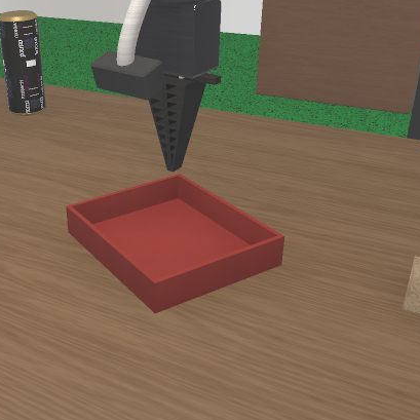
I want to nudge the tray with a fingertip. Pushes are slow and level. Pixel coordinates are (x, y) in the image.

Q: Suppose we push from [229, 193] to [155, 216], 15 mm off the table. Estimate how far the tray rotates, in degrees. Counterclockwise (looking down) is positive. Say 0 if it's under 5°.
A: 24
